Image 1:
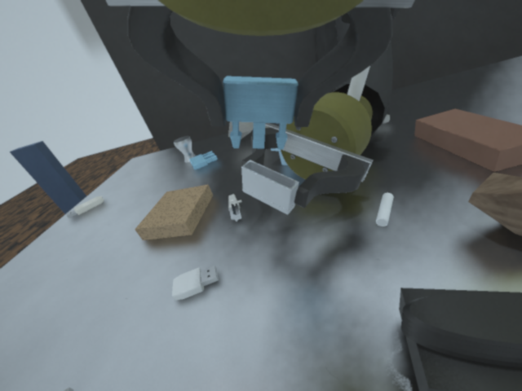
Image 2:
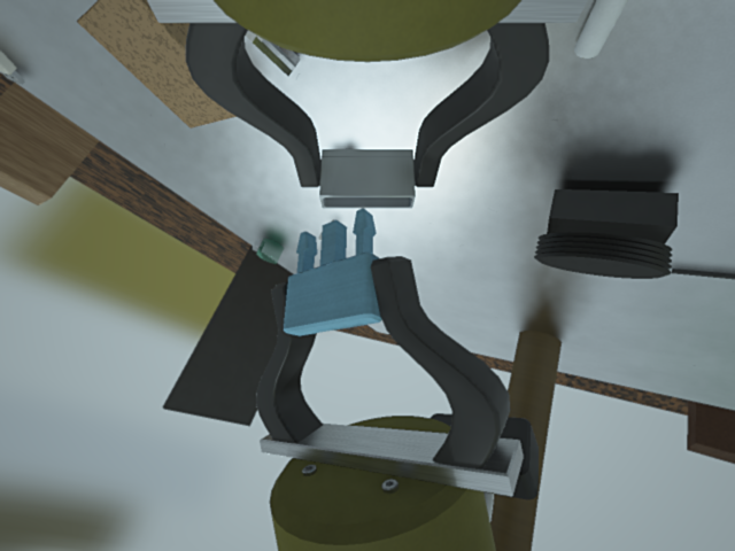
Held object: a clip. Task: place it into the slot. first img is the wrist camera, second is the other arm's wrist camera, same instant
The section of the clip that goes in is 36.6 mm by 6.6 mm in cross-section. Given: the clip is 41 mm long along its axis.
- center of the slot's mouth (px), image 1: (269, 173)
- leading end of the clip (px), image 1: (258, 146)
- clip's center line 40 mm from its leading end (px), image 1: (260, 82)
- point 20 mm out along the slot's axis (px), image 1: (270, 148)
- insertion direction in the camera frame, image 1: [-0.02, 0.70, 0.71]
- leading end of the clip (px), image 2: (334, 225)
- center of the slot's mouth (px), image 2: (367, 202)
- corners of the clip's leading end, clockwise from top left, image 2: (299, 233), (363, 207), (373, 215), (310, 239)
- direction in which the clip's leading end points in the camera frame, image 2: [0.00, -0.93, 0.38]
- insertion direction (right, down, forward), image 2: [0.00, -0.94, 0.34]
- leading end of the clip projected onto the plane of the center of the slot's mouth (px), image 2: (335, 195)
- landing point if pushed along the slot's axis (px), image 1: (258, 162)
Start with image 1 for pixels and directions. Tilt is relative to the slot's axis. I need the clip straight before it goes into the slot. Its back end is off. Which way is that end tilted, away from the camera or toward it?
Away from the camera.
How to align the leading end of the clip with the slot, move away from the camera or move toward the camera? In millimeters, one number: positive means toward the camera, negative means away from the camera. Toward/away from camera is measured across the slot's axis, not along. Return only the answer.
11.8
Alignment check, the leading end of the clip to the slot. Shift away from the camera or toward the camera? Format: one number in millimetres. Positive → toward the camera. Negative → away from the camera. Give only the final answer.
11.8
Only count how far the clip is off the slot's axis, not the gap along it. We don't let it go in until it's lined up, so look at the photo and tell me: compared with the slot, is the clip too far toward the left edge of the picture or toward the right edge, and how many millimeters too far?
Toward the left edge, 7.8 mm
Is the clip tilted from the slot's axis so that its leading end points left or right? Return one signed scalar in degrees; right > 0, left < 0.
-1
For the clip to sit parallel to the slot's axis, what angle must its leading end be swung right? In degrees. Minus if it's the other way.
1
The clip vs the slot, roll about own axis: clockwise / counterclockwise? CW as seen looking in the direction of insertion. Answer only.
counterclockwise
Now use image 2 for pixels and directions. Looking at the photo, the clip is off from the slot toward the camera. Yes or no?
Yes
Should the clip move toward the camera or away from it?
away
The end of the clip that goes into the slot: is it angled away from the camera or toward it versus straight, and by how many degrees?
Away from the camera, 2°
